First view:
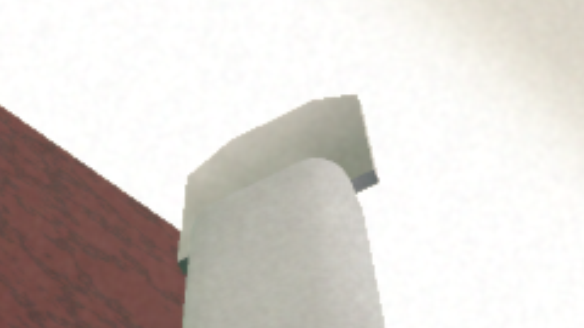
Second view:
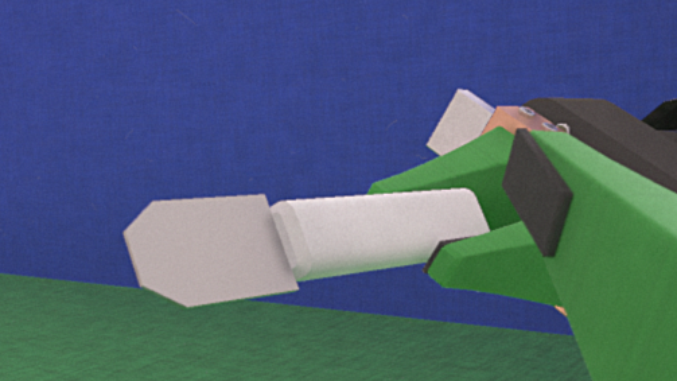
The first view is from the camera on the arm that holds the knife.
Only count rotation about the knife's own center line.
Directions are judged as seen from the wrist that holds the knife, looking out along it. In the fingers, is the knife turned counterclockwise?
yes
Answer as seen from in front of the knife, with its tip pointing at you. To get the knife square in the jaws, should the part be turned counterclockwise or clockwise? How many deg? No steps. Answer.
counterclockwise, 30°
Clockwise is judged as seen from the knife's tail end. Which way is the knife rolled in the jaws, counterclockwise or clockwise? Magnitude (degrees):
counterclockwise, 30°
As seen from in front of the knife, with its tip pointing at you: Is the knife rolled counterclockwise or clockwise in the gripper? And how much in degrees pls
clockwise, 30°
